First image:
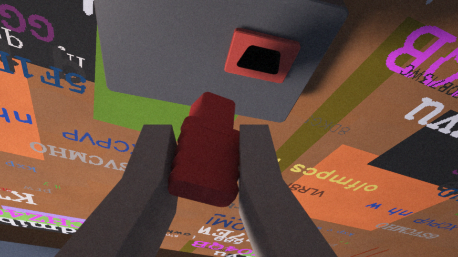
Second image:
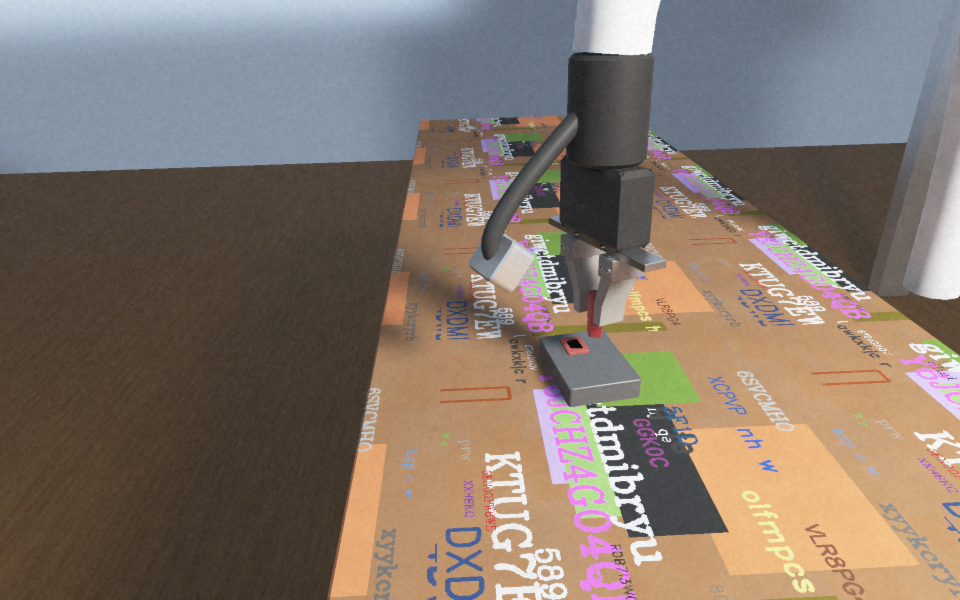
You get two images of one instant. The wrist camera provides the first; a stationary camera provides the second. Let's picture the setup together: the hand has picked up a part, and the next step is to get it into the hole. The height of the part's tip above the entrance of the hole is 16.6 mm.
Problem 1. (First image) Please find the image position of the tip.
(215,104)
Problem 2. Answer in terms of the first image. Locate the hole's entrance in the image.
(260,59)
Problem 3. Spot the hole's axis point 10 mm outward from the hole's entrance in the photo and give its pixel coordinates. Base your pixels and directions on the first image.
(262,77)
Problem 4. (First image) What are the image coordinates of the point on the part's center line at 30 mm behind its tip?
(204,178)
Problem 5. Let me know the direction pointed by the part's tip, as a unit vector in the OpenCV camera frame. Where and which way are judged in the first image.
[0.08, -0.76, 0.65]
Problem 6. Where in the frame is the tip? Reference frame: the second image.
(593,333)
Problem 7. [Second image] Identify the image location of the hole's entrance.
(574,344)
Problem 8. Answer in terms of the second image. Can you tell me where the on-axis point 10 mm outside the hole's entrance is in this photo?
(574,333)
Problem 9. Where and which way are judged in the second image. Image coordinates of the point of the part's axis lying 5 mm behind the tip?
(594,327)
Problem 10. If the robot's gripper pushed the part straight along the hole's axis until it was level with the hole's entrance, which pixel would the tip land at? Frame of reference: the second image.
(592,350)
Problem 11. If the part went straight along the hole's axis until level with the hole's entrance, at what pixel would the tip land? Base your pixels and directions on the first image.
(218,75)
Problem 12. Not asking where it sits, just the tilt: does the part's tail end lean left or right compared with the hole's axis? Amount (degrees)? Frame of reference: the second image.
Right, 1 deg
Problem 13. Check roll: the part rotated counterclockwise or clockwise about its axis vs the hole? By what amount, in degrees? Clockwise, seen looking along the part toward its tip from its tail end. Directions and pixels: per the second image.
Clockwise, 9 deg
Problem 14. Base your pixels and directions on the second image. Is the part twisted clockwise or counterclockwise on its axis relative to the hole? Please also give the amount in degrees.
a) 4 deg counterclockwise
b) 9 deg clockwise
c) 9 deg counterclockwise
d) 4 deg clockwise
b
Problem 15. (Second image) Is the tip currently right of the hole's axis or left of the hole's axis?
Right
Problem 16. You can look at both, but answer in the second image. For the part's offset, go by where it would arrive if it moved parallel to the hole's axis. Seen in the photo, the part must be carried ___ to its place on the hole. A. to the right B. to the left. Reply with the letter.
B
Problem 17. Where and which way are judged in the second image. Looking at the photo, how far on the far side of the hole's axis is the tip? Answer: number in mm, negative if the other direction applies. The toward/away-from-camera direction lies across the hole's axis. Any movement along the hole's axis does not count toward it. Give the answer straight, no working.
-8.7
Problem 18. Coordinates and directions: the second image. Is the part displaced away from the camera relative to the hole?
No
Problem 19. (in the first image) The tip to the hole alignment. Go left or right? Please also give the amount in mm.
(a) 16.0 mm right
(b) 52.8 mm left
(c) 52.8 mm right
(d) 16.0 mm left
a
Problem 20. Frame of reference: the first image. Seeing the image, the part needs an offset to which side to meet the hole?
The right
